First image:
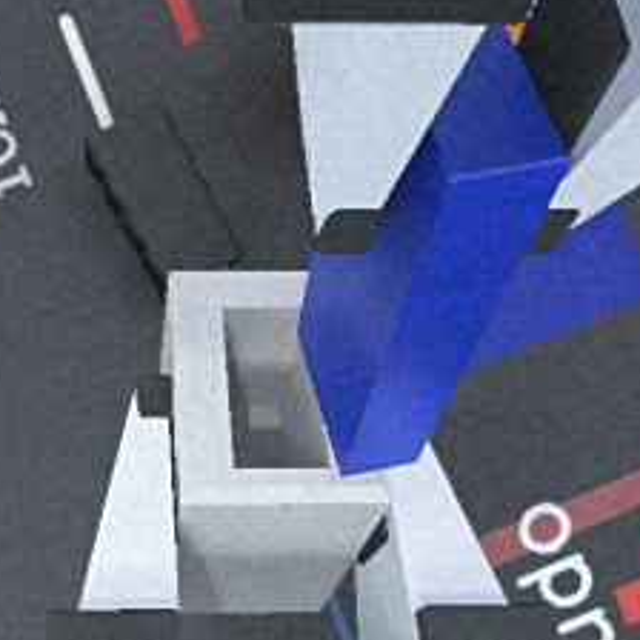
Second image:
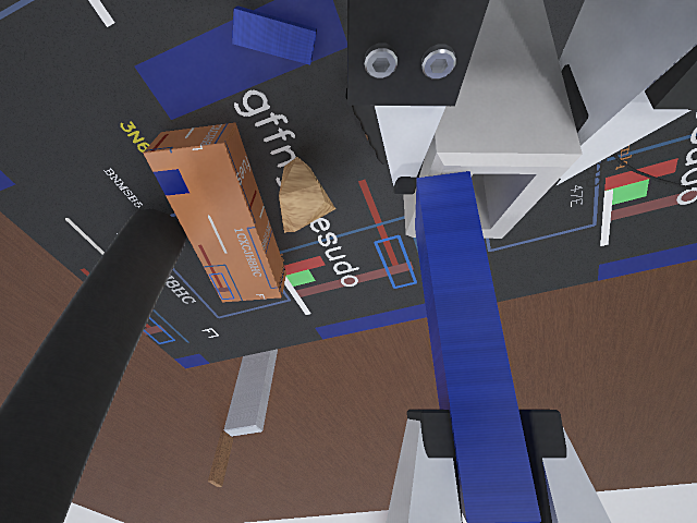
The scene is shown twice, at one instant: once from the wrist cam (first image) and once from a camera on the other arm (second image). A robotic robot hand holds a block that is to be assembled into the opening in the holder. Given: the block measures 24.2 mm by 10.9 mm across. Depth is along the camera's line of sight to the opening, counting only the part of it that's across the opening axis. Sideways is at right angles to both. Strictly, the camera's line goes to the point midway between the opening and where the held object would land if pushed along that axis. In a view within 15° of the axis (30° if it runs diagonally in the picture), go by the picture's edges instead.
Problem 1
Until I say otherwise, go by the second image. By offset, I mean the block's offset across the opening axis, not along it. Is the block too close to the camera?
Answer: Yes.

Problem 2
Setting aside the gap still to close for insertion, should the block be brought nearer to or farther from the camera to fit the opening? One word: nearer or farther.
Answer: farther

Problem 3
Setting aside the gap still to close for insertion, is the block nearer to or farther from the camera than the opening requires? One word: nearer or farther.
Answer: nearer

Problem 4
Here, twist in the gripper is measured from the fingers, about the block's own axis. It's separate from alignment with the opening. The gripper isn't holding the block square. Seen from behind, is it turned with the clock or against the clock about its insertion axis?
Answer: It's turned against the clock.

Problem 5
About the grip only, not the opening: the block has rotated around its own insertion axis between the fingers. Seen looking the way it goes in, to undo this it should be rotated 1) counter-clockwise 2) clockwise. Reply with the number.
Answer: 2

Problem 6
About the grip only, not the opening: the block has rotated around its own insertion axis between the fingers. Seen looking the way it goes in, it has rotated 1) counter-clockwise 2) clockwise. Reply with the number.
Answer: 1

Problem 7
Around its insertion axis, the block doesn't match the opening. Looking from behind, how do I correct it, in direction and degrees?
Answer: Clockwise by 9°

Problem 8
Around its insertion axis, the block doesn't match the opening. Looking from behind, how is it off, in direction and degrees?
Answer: Counter-clockwise by 9°

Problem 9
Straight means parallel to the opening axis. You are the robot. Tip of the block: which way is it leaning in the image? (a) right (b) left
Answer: b

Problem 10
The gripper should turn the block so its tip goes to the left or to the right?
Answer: So the tip goes to the right.

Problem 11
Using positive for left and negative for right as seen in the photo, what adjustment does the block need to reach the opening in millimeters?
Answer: -10 mm
